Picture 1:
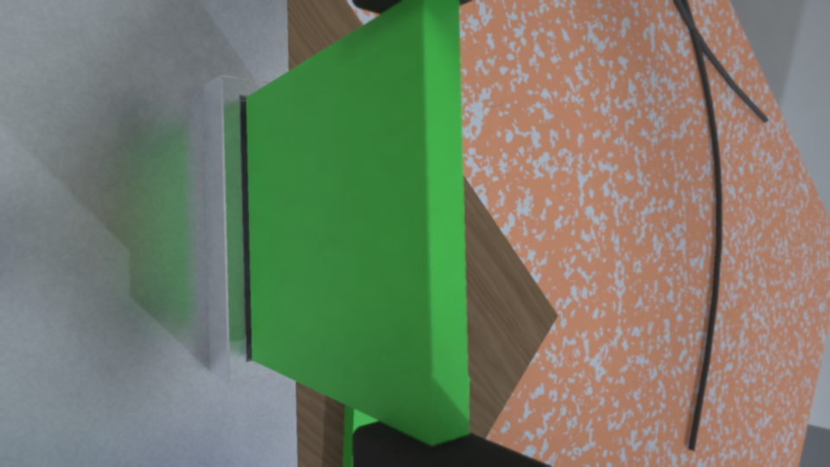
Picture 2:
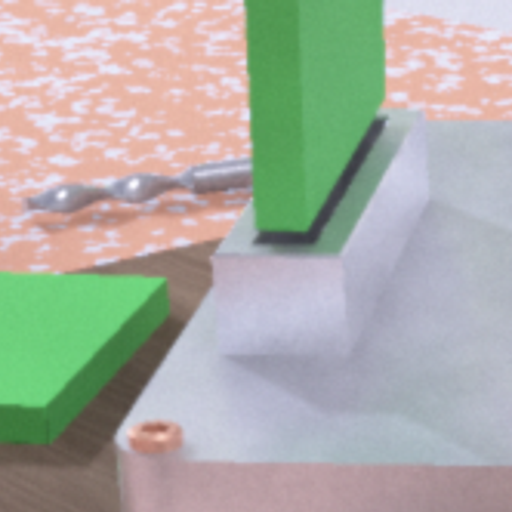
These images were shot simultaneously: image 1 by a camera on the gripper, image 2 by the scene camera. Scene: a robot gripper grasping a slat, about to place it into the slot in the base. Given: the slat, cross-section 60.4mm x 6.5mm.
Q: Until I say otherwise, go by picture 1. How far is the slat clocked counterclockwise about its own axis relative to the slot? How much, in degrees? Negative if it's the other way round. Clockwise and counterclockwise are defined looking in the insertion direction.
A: -1
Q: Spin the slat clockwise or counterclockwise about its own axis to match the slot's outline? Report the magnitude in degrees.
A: counterclockwise, 1°
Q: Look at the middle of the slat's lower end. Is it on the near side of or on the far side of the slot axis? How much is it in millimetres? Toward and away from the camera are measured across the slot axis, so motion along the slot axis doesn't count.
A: 0.0 mm
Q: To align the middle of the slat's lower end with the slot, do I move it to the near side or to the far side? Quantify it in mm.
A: 0.0 mm
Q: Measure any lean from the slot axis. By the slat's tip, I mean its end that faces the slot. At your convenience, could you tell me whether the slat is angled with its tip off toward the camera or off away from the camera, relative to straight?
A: Away
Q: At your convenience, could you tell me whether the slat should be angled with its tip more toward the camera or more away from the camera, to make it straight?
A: Toward
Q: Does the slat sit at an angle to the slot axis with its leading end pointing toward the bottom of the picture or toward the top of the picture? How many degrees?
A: down, 1°
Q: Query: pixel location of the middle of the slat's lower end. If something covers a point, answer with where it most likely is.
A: [262, 228]
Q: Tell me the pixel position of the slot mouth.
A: [259, 228]
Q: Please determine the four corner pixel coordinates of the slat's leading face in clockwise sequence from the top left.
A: [245, 97], [273, 100], [278, 356], [251, 360]
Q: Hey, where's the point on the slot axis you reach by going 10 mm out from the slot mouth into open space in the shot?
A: [276, 228]
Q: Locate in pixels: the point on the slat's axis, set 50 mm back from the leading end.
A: [377, 221]
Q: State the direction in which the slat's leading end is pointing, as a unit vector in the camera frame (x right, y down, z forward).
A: [-0.59, 0.02, 0.81]
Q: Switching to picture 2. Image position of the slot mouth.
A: [325, 176]
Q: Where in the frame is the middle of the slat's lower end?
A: [324, 160]
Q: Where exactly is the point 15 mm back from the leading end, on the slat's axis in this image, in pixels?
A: [320, 46]
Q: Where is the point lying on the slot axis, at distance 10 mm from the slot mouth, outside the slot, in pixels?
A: [320, 100]
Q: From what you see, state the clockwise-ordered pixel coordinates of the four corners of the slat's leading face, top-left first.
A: [339, 96], [386, 98], [306, 232], [254, 230]
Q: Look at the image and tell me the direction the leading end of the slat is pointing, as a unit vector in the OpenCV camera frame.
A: [-0.02, 0.87, 0.49]
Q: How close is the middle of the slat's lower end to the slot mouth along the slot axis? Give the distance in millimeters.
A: 2.1 mm
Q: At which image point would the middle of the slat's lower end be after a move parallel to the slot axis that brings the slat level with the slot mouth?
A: [325, 176]
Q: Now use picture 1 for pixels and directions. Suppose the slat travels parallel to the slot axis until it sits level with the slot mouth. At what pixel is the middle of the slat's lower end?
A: [259, 228]
